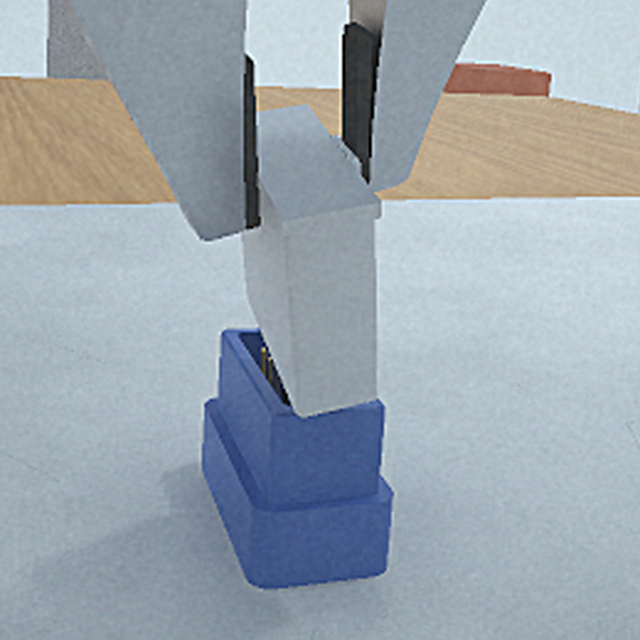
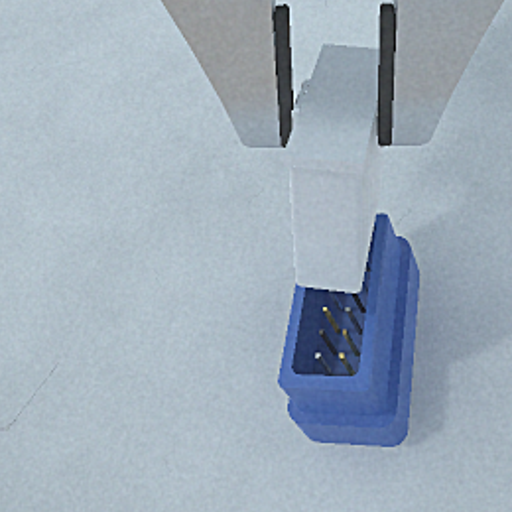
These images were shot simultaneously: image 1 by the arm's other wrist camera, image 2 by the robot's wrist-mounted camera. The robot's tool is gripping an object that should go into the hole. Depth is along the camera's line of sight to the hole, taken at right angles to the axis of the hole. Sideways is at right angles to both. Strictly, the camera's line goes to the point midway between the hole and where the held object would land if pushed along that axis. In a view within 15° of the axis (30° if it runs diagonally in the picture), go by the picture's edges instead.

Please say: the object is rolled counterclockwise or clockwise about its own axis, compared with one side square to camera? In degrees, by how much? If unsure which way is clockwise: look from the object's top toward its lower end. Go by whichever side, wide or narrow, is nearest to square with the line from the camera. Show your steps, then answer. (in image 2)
Across its lower end, its midline runs from (311, 225) to (372, 232)
Square to the camera, that would run from (311, 229) to (372, 228)
So it's rolled about 10° clockwise
So: Clockwise, 10°

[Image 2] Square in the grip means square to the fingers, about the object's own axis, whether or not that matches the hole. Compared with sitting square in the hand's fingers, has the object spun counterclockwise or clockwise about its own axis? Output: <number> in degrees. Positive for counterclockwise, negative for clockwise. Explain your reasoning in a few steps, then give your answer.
Across its lower end, its midline runs from (311, 225) to (372, 232)
Square in the fingers, that would run from (311, 229) to (372, 228)
So it's rolled about 11° clockwise
So: -11

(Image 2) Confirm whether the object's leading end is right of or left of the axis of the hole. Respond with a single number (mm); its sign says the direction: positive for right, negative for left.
6.2

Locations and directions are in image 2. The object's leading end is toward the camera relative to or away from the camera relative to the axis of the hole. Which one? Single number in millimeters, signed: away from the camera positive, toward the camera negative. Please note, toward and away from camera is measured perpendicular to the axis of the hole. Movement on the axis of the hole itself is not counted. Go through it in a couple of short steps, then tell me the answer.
Image 2: lower end at (342, 228), hole at (335, 294)
Image 1: lower end at (308, 344), hole at (296, 364)
Let g be the gap along the axis, d the offset away from image 2's camera, and s the offset to the right in image 2
s ≈ 6.2 mm
In image 2 it looks 9.2 mm out along the axis: 0.5 g + 0.87 d - 0.04 s = 9.2
In image 1 it looks 2.8 mm out along the axis: 0.93 g - 0.23 d - 0.27 s = 2.8
Solving: g = 6.6 mm, d = 7.1 mm
So: 7.1

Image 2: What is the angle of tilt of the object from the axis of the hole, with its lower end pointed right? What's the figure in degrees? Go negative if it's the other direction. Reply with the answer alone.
-18

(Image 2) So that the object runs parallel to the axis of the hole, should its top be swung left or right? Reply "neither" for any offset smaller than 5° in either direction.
Left

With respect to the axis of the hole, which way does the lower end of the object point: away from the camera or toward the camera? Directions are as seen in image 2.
Toward

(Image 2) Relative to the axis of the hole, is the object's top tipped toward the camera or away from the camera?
Away
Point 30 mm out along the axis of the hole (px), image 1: (310, 163)
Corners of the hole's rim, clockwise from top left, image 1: (235, 332), (306, 329), (368, 401), (284, 407)
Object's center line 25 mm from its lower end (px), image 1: (298, 182)
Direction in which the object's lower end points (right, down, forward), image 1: [0.04, 0.89, 0.45]
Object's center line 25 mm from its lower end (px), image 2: (341, 116)
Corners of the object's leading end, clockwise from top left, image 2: (326, 172), (382, 179), (360, 295), (294, 286)
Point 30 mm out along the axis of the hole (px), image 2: (285, 203)
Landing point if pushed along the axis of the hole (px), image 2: (350, 246)
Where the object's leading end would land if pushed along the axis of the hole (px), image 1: (304, 389)

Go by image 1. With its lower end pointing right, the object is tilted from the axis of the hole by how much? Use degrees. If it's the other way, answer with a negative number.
6
